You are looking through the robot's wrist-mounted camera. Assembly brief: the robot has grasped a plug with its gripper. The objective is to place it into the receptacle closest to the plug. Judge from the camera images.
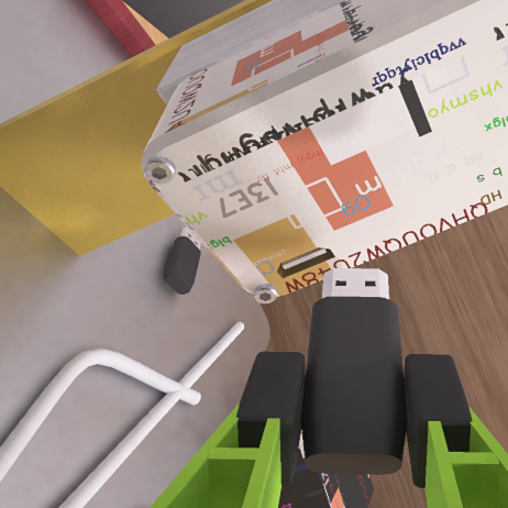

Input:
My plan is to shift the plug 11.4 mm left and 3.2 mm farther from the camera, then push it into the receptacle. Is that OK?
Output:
No. Swing the plug's rear end 8° right and 3° closer to the camera, pivoting on its tip. Twist it 24° counterclockwise, as seen from its rear end. Then make that move, and push it straight in.
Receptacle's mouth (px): (304, 261)
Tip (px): (355, 274)
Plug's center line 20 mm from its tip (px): (354, 359)
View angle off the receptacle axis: 45°
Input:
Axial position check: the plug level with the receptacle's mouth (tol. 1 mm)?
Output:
No
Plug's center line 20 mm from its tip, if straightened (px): (369, 355)
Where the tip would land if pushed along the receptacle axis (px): (351, 246)
